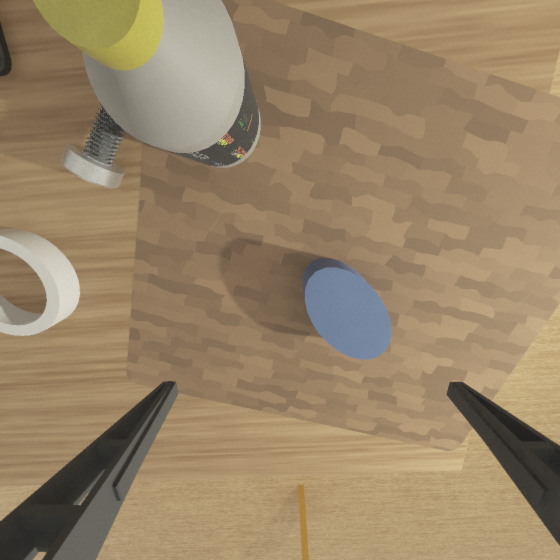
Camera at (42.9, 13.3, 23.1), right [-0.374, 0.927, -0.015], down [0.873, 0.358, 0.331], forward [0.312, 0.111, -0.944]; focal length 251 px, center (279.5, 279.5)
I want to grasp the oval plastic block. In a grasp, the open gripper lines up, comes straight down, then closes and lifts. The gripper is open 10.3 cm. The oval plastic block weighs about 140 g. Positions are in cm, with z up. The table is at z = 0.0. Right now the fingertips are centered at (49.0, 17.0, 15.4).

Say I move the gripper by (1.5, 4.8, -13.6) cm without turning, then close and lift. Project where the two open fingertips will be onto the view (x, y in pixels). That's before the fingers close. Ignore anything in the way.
(281, 308) and (392, 307)

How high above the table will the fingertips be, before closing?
1.8 cm

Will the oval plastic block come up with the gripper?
Yes
